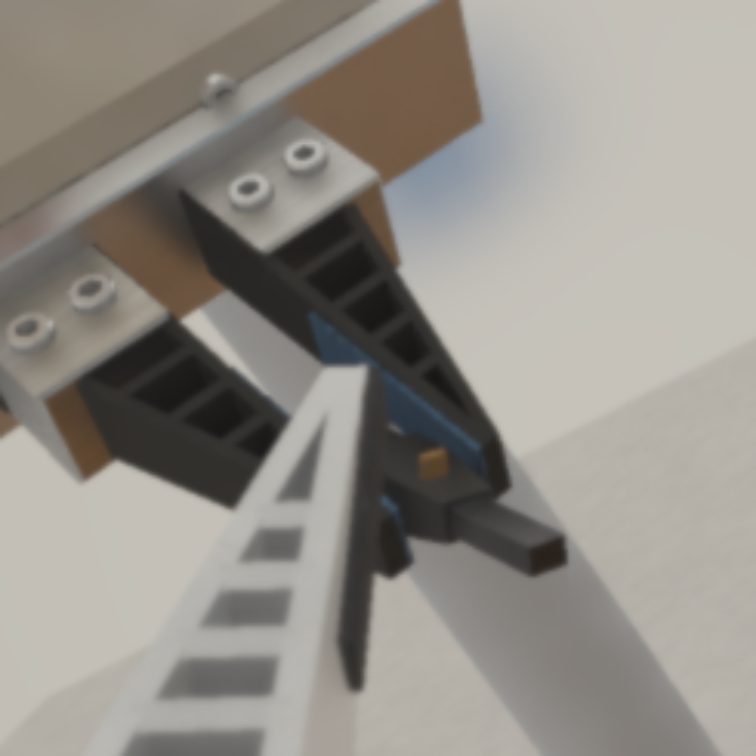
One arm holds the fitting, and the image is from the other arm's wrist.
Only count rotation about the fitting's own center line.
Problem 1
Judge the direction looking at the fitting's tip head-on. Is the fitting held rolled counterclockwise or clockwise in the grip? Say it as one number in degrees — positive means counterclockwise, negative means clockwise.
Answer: -20.2
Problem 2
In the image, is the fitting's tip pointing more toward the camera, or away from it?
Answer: toward
